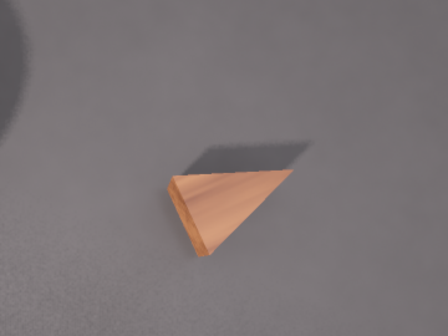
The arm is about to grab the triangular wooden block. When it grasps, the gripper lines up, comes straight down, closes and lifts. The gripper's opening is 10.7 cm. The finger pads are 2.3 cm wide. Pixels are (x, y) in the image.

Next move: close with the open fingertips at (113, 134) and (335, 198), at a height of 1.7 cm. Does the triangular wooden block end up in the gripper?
Yes.
